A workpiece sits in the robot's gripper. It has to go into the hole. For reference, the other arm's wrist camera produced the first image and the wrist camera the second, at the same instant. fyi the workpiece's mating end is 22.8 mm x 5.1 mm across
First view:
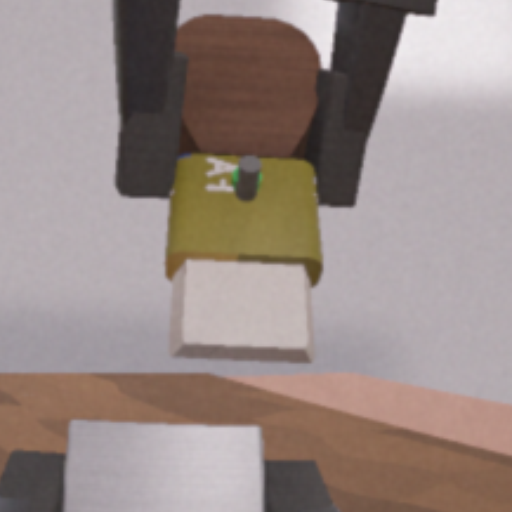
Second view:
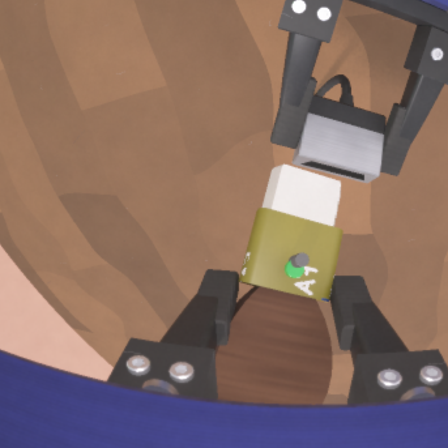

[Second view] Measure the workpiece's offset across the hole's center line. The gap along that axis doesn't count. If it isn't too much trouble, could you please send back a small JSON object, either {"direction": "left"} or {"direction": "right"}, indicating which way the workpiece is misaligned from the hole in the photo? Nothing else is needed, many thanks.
{"direction": "left"}
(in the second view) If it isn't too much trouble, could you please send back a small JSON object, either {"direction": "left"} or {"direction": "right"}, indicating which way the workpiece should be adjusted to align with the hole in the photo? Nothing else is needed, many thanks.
{"direction": "right"}
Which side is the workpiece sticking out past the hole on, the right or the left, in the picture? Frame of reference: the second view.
left
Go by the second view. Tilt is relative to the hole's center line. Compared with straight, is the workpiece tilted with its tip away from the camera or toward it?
It's tilted with its tip away from the camera.
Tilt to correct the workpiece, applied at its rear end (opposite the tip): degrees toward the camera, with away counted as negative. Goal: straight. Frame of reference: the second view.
-4°
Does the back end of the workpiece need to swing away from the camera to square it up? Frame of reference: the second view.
Yes
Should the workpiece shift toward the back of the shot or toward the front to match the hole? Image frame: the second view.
Toward the back
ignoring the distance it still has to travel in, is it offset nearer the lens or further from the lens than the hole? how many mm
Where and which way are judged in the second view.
nearer the lens, 16 mm
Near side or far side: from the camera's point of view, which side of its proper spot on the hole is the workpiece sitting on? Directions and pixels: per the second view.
Near side
